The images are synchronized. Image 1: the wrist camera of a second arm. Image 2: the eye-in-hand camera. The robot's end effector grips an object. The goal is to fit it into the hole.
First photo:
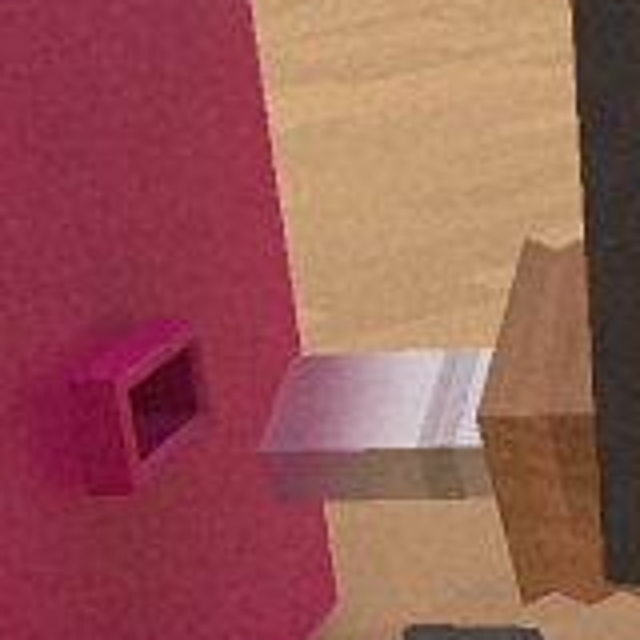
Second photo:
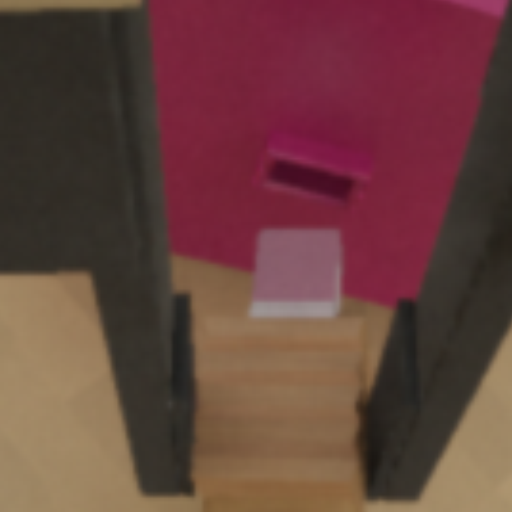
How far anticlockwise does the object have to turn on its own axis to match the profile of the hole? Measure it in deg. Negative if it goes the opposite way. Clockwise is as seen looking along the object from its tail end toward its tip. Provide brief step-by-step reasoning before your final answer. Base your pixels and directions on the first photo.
Across its tip, its midline runs from (274,404) to (290,452)
Matched to the hole, that would run from (277,398) to (287,458)
So it's rolled about 21° anticlockwise
Answer: -21
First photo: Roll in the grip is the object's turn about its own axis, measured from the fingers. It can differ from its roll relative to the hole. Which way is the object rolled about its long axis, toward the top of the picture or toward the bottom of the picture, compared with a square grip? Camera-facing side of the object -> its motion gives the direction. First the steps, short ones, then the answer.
Across its tip, its midline runs from (274,404) to (290,452)
Square in the fingers, that would run from (276,400) to (288,455)
So it's rolled about 10° toward the bottom of the picture
Answer: down
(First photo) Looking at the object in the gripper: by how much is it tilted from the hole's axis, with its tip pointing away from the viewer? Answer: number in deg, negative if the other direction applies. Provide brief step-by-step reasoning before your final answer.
If it were straight, the object would be seen about 67° from end-on
It's seen about 70° from end-on
Its tail end leans 70 - 67 = 3° away from the viewer, so its tip points toward the viewer
Answer: -3
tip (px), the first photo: (282,428)
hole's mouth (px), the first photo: (170,404)
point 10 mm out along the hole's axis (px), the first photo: (282,402)
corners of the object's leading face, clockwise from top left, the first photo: (291,359), (306,407), (273,499), (257,451)
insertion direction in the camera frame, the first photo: [-0.94, 0.00, 0.33]
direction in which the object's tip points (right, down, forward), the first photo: [-0.96, 0.02, 0.27]
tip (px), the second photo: (301,239)
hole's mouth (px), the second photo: (311,183)
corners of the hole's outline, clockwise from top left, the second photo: (275,161), (355,182), (345,204), (267,184)
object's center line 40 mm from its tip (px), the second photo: (281,476)
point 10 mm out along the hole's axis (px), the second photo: (303,233)
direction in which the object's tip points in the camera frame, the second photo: [0.10, -0.93, 0.35]
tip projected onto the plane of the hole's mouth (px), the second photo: (308,191)
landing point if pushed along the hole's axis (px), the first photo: (175,429)
